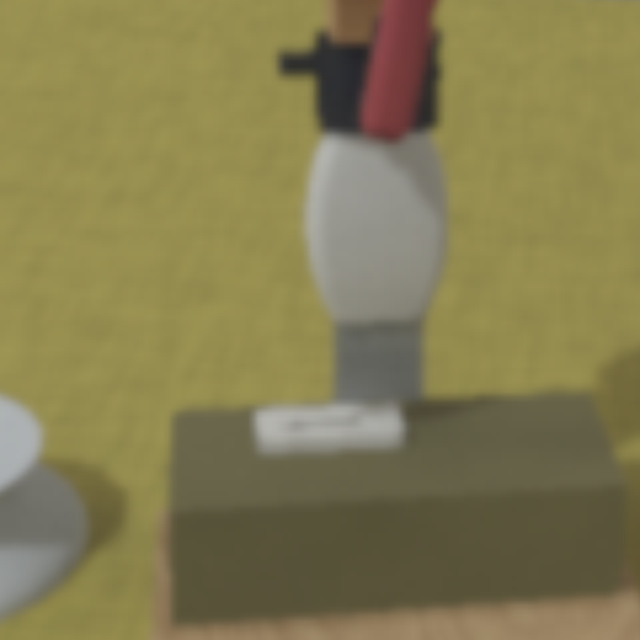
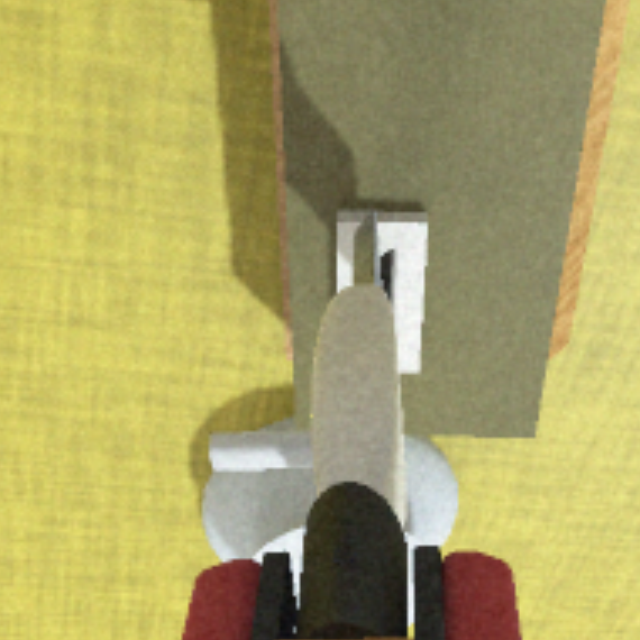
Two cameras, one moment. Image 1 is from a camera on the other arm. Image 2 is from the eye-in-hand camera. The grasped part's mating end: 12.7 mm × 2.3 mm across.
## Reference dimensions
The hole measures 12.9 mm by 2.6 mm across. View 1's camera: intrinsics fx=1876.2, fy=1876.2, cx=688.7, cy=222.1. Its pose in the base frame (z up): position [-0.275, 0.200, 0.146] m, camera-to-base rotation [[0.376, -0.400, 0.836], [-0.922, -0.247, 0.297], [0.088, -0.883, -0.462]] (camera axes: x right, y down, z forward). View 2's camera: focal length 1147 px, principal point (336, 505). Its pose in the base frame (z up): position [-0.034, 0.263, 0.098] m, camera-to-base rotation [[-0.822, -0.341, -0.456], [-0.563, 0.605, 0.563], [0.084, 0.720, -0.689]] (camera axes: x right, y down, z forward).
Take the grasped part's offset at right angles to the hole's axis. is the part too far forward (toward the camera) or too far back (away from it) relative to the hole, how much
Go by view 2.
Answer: too far forward, 6.7 mm
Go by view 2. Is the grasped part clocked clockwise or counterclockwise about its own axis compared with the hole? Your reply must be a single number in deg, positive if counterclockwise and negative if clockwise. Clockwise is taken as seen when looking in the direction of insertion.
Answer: 5
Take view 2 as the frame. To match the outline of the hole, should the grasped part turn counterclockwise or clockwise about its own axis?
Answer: clockwise
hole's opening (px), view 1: (329, 421)
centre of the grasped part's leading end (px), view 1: (378, 399)
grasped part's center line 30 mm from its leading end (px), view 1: (378, 197)
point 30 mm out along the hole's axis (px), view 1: (328, 219)
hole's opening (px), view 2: (380, 301)
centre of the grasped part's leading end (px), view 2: (368, 261)
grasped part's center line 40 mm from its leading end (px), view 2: (356, 555)
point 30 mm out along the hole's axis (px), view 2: (374, 501)
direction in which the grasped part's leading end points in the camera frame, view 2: [0.04, -0.72, 0.69]
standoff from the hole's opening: 2.5 mm
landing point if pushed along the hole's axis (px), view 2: (369, 247)
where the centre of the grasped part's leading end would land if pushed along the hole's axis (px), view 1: (378, 414)
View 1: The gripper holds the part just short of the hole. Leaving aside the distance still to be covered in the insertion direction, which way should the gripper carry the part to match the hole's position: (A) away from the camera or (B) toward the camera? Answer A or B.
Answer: B
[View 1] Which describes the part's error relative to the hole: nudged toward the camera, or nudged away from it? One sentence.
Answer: It's nudged away from the camera.
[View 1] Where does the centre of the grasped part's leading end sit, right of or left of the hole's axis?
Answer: right
